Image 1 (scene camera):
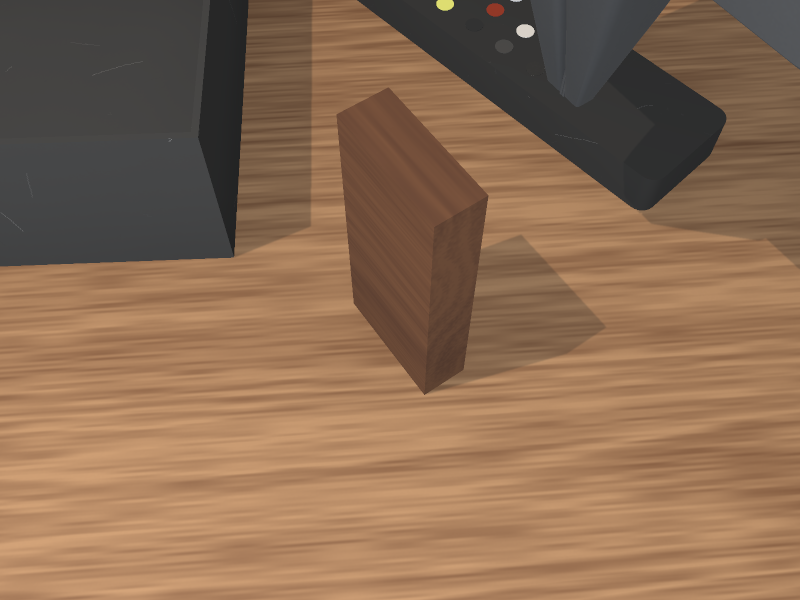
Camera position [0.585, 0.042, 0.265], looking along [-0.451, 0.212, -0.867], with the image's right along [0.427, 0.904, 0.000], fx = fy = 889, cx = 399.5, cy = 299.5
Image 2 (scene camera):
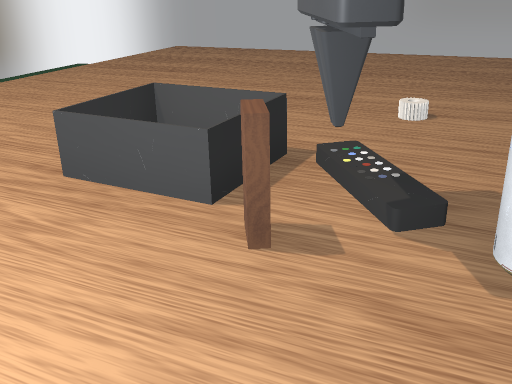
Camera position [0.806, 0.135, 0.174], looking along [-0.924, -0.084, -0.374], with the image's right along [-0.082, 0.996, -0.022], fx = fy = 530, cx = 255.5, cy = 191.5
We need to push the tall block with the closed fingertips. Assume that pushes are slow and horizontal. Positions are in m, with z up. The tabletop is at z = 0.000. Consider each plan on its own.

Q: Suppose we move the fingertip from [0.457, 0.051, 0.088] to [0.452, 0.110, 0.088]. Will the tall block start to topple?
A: Yes

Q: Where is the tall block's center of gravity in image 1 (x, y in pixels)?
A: [408, 259]

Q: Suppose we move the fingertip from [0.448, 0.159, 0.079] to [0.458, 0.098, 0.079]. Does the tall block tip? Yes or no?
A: Yes
